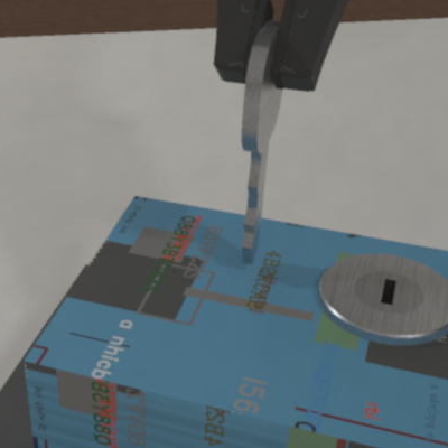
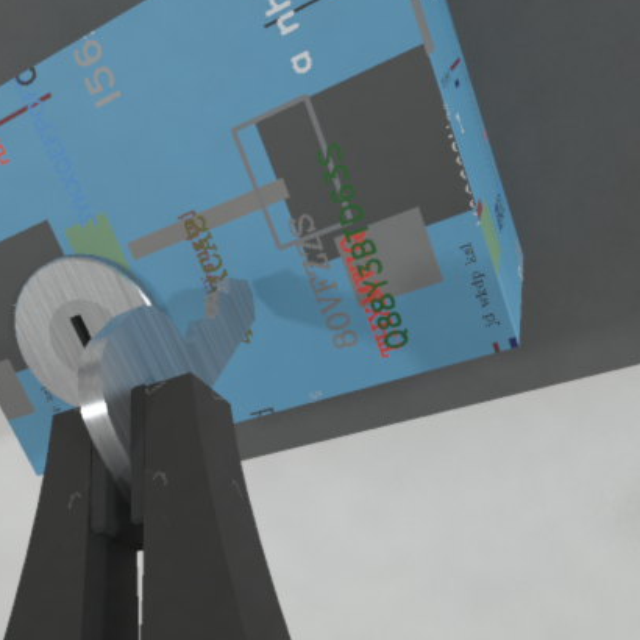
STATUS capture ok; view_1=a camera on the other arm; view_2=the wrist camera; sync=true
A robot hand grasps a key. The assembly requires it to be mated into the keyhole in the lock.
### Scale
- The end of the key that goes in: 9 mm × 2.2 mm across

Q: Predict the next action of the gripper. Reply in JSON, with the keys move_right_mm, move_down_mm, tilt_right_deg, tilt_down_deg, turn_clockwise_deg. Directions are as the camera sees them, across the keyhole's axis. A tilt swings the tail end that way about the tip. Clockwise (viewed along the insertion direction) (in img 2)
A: {"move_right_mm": -29.2, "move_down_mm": 13.3, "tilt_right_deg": -1, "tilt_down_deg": -3, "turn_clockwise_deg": 0}
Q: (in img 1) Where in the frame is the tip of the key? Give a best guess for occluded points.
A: (248, 260)
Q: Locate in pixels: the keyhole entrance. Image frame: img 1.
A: (388, 291)
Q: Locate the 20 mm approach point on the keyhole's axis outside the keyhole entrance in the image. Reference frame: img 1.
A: (404, 216)
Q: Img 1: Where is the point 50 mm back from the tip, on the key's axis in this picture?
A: (268, 53)
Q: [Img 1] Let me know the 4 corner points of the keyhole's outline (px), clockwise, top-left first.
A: (385, 278), (396, 280), (392, 305), (380, 303)
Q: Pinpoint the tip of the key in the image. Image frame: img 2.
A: (243, 289)
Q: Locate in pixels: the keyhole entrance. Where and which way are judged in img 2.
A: (85, 338)
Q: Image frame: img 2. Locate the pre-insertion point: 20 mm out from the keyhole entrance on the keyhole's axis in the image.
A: (34, 381)
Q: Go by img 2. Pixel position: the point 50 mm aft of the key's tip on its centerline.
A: (135, 442)
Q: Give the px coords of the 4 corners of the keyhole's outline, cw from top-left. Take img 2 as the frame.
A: (69, 317), (80, 313), (102, 359), (91, 363)
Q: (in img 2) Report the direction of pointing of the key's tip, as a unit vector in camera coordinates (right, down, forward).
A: [0.35, -0.51, 0.78]
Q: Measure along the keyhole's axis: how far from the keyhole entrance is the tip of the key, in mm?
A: 0 mm
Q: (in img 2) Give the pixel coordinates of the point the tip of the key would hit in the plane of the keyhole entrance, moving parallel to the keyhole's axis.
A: (243, 288)
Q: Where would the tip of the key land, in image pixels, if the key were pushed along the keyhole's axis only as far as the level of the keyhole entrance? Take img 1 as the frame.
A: (248, 261)
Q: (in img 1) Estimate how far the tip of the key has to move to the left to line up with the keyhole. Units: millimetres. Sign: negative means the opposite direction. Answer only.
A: -32
